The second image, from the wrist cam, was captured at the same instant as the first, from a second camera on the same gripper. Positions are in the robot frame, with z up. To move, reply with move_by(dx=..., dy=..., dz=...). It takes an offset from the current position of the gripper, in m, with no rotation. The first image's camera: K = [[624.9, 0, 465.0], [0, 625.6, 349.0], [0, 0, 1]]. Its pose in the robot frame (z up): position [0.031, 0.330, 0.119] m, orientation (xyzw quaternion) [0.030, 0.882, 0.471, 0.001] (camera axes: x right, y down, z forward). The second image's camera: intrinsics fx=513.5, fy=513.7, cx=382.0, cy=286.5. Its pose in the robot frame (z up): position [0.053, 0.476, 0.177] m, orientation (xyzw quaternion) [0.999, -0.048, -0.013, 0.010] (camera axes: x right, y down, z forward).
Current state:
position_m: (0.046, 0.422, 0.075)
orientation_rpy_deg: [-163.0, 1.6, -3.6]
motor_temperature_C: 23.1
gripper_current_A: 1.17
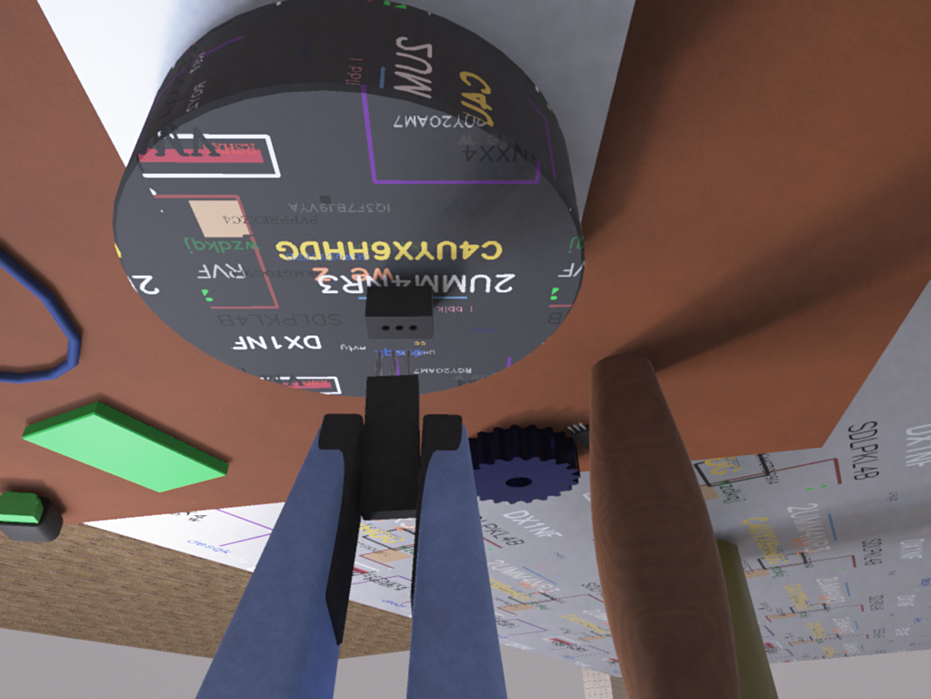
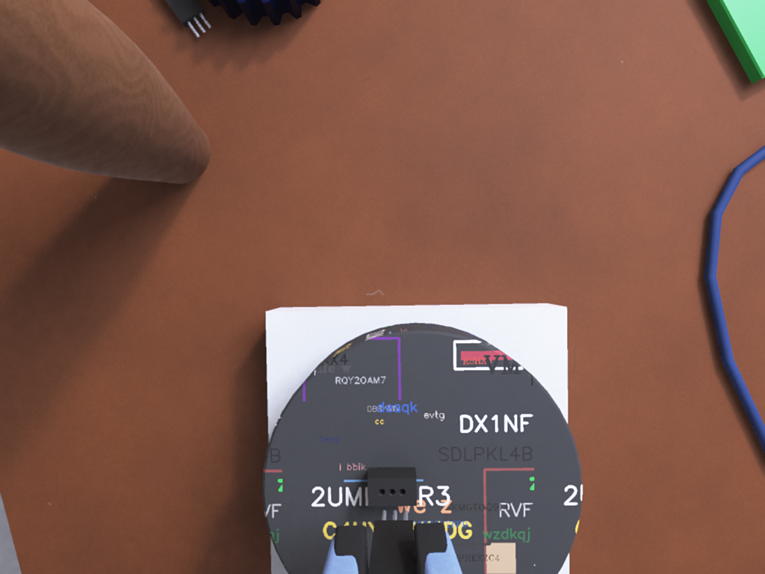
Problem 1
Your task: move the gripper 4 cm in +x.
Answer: move_by(dx=0.040, dy=0.000, dz=0.000)

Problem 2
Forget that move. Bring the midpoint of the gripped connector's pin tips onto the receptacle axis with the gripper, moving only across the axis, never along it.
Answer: move_by(dx=-0.001, dy=0.002, dz=0.000)
